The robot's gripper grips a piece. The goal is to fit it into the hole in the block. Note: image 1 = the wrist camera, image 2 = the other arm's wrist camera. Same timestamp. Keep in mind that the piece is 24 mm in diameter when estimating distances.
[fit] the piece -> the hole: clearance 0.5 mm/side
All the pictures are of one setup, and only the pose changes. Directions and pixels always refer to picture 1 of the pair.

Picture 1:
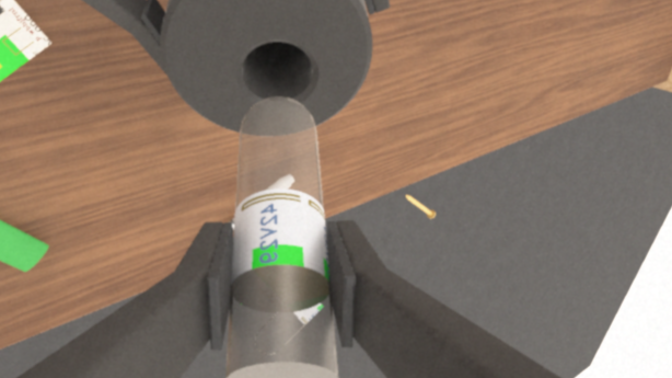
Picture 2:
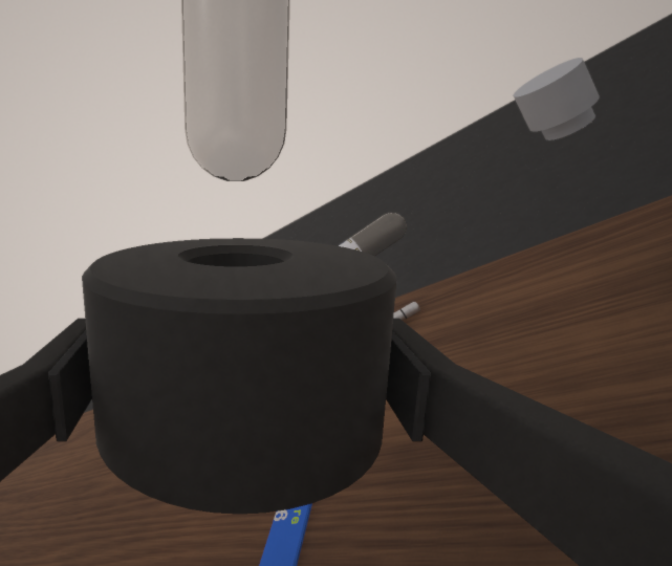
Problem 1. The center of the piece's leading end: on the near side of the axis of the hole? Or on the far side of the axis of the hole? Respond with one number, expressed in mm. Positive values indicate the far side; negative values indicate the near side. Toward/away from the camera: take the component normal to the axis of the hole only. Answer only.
0.0
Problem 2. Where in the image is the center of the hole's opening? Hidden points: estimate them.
(277, 76)
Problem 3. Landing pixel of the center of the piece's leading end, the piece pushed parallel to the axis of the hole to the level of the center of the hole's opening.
(277, 76)

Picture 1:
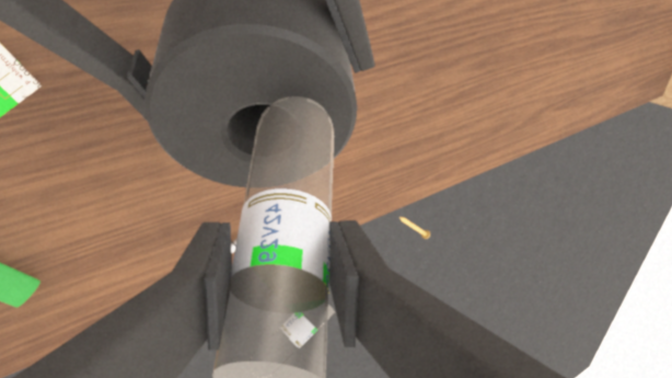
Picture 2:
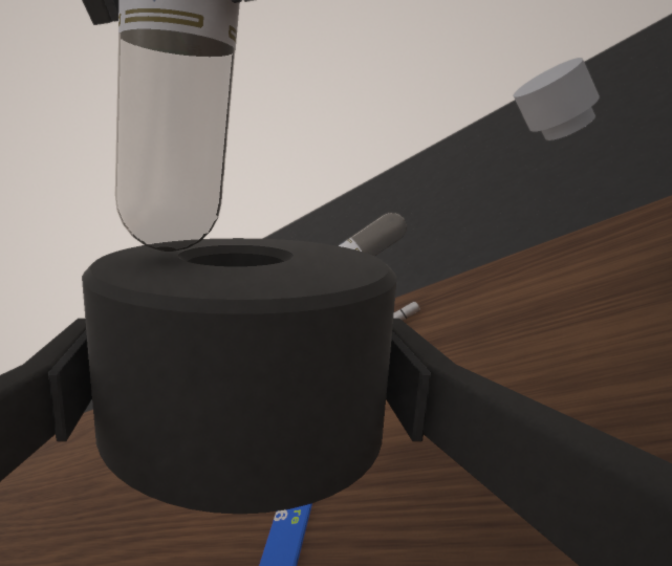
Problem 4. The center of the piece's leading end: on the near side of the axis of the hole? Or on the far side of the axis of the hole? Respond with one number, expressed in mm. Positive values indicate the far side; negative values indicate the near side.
-13.3
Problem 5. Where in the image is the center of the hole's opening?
(262, 135)
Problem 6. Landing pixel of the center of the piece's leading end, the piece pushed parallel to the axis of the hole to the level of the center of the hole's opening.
(297, 105)

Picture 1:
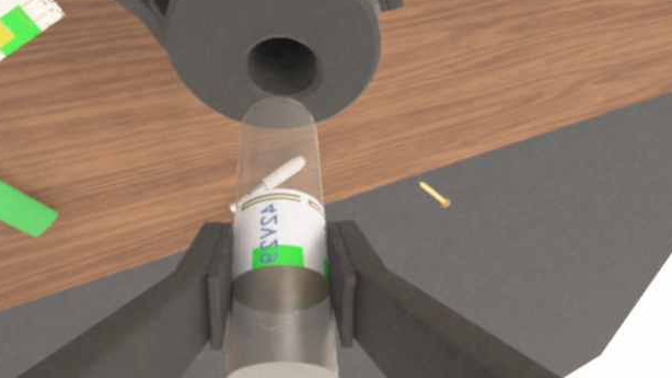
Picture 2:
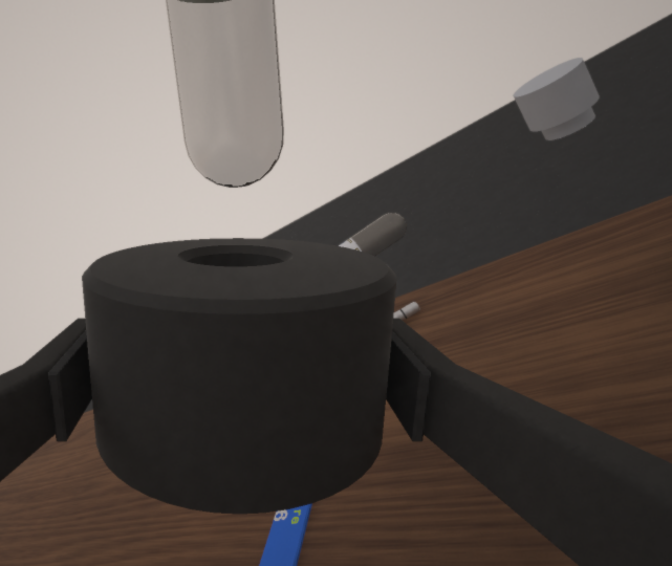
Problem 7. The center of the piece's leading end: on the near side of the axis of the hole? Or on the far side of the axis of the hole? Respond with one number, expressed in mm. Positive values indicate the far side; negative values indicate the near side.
+2.0
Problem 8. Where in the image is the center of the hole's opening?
(281, 71)
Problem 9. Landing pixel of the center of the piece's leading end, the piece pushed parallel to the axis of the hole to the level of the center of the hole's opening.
(281, 76)
